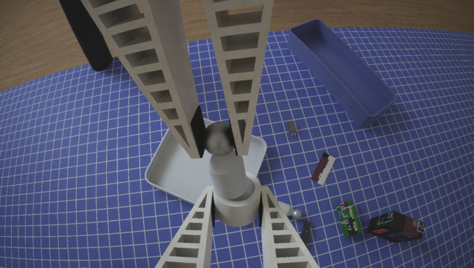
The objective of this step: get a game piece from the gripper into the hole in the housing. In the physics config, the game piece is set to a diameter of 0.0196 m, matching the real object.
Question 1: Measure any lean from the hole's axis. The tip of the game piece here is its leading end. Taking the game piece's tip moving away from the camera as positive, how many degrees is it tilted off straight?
-5.4°
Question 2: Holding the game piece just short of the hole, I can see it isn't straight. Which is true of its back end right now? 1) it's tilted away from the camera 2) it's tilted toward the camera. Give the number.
1
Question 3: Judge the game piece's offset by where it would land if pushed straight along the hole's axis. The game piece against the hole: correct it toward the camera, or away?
away
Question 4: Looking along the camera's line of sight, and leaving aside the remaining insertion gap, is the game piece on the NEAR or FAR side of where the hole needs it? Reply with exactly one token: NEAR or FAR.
NEAR
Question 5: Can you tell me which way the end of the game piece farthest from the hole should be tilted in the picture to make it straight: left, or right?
Right
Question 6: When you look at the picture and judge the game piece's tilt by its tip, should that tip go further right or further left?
The tip should go further left.
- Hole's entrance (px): [237, 187]
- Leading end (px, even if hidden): [231, 187]
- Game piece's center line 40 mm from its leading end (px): [217, 130]
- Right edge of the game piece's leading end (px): [247, 185]
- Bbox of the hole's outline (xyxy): [219, 174, 254, 201]
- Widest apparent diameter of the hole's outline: 36 px
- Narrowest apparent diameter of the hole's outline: 27 px
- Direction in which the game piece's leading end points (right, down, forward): [0.15, 0.82, 0.55]
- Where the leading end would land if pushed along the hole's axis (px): [231, 189]
